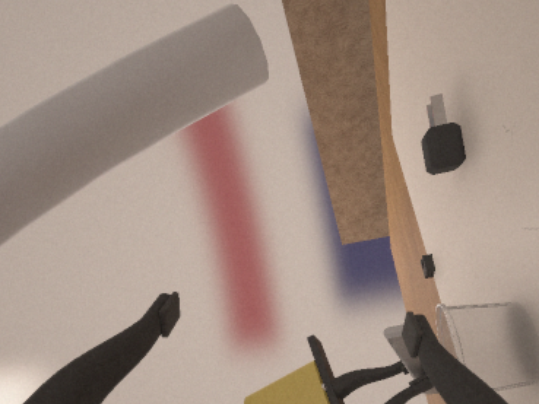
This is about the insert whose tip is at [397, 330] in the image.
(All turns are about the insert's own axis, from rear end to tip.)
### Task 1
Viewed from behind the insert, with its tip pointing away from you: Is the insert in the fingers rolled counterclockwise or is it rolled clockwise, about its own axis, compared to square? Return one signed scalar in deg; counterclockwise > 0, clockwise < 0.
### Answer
18
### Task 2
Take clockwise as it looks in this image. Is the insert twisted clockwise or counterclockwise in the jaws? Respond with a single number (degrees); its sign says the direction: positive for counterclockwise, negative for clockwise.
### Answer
-18
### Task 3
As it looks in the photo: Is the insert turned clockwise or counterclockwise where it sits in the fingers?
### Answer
Clockwise
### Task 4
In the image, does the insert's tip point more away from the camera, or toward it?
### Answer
Toward
